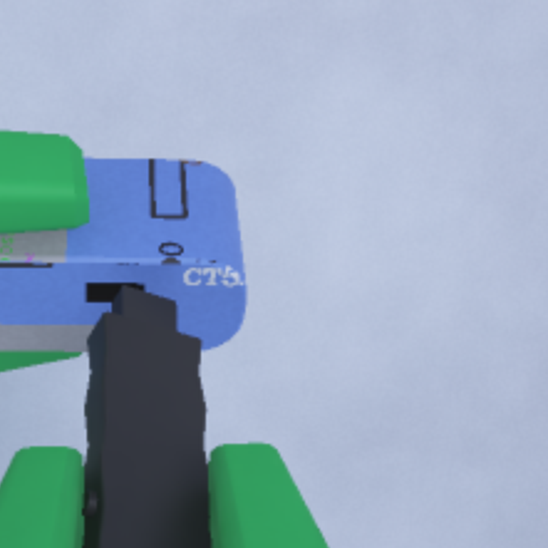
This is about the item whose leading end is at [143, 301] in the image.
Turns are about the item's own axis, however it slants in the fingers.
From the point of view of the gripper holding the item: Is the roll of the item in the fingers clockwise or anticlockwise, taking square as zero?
clockwise
